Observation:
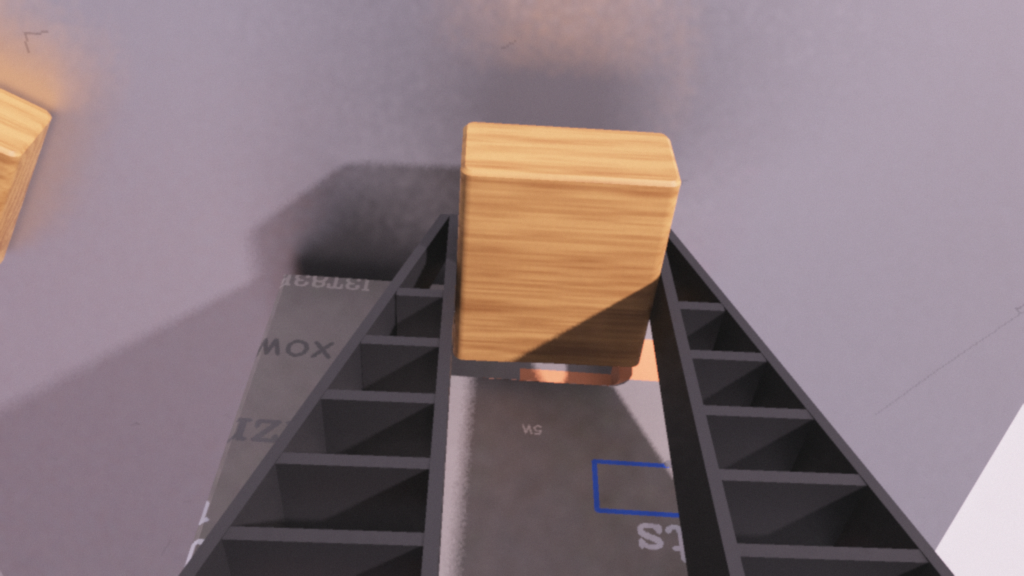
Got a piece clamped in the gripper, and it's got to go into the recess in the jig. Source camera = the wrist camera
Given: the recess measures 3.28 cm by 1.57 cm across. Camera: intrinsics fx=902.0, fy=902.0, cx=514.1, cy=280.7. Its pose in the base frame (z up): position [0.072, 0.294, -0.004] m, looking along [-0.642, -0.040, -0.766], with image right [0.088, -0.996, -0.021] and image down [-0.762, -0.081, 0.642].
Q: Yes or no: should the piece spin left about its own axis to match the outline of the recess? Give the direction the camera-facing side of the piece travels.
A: Yes
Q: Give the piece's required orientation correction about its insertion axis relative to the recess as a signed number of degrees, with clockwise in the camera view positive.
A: 2°
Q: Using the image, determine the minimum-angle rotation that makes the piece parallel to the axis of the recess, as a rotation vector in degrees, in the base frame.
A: [0, 0, 0]
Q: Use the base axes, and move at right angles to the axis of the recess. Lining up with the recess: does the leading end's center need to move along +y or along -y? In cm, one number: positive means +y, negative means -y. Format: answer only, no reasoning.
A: 0.3
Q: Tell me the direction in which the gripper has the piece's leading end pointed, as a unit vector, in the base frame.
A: [-1.00, -0.01, 0.00]
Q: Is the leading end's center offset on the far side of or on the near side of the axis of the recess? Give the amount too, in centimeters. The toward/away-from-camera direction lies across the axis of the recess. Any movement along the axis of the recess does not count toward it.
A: Near side, 0.4 cm
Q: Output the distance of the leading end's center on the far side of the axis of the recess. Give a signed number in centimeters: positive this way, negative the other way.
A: -0.4
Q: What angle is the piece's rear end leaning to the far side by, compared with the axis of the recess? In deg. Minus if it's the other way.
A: 0
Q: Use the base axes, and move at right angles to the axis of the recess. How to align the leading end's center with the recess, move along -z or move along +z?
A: -z
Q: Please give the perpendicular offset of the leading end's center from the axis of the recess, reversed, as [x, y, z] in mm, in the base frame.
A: [0.0, 2.5, -3.9]
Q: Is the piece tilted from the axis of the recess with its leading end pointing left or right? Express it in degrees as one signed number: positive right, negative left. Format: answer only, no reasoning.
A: 0
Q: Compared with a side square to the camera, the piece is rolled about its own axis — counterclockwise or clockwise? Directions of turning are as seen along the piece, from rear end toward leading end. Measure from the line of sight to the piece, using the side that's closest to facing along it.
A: Counterclockwise
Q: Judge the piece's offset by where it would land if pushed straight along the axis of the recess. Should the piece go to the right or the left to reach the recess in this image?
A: The left
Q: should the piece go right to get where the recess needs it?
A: no
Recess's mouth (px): [528, 341]
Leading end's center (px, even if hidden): [545, 336]
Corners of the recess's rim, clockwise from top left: [441, 305], [616, 318], [622, 378], [433, 366]
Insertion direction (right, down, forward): [-0.07, 0.76, 0.64]
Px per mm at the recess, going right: 5.6
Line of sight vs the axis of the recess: 46 degrees
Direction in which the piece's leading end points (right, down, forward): [-0.07, 0.76, 0.64]
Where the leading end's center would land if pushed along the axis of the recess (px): [542, 357]
